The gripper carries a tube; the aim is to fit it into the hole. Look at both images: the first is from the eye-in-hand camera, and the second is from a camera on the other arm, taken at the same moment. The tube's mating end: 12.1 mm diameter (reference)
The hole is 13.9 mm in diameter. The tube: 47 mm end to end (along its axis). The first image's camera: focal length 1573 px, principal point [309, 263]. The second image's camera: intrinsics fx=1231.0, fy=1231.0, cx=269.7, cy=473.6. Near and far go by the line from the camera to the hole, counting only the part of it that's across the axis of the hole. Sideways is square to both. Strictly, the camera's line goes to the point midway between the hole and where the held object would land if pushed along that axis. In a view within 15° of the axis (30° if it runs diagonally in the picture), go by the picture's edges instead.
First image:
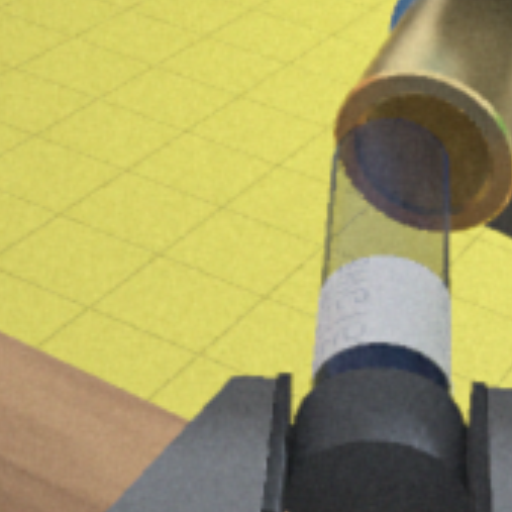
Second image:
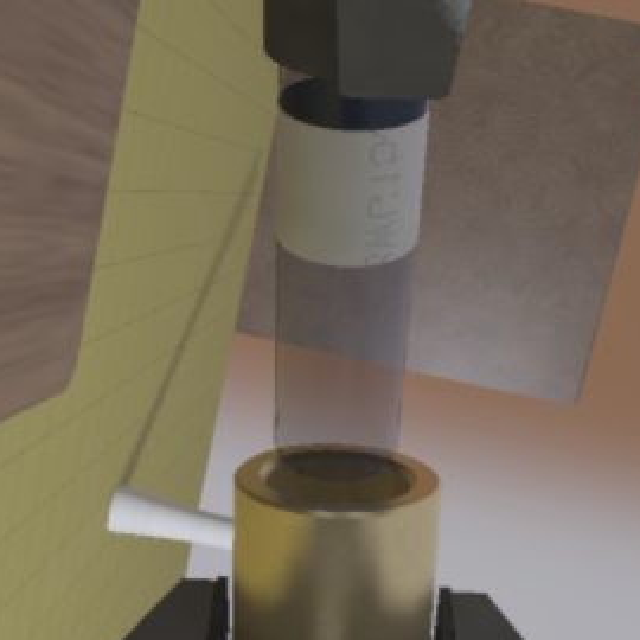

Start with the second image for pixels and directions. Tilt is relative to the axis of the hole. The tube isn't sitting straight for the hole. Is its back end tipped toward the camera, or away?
Toward
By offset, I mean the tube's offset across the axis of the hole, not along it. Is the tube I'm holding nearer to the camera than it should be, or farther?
It's farther than it should be.
